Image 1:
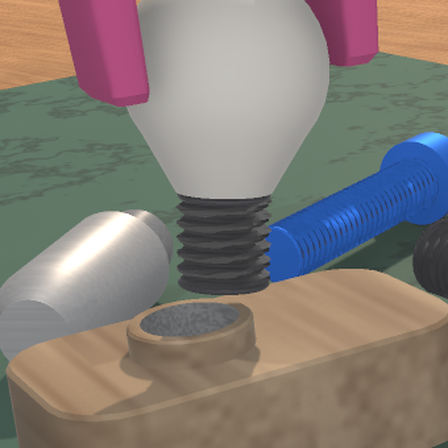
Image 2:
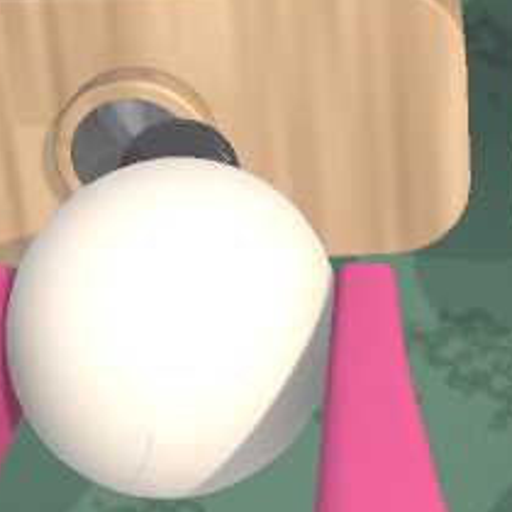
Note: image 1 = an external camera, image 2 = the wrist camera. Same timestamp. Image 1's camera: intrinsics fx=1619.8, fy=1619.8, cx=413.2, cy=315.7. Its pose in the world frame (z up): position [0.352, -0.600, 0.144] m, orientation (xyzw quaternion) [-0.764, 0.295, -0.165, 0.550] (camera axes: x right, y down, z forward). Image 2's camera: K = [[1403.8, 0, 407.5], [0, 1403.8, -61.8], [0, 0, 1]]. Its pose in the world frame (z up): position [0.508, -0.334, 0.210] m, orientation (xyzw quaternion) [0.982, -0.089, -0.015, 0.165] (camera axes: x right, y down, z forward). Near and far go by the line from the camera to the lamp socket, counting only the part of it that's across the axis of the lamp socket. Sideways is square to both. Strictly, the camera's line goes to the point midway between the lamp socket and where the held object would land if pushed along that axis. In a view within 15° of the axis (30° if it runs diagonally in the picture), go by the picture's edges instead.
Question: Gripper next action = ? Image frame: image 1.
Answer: Swing the gripped bulb's back end 7° left and 6° closer to the camera, pivoting on its leading end. Move the gripped bulb 5.5 mm left and 1.9 mm closer to the camera. Then push it straight in.
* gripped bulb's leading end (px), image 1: (223, 285)
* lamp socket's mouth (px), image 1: (189, 319)
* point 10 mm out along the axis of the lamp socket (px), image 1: (181, 253)
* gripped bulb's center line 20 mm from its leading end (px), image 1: (224, 149)
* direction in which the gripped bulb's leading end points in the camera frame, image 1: [-0.03, 0.97, 0.23]
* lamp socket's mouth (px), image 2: (133, 155)
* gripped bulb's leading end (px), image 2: (179, 172)
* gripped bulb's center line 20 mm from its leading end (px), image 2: (177, 260)
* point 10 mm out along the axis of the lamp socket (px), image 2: (116, 199)
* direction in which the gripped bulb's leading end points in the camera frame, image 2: [-0.15, -0.28, 0.95]
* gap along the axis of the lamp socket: 3.8 mm
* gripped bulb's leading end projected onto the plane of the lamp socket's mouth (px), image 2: (184, 156)
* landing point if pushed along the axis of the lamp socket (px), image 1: (226, 310)
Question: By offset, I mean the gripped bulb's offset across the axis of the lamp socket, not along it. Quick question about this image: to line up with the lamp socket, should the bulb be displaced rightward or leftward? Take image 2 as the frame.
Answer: It should be displaced leftward.
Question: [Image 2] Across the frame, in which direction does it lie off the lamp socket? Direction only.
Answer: right
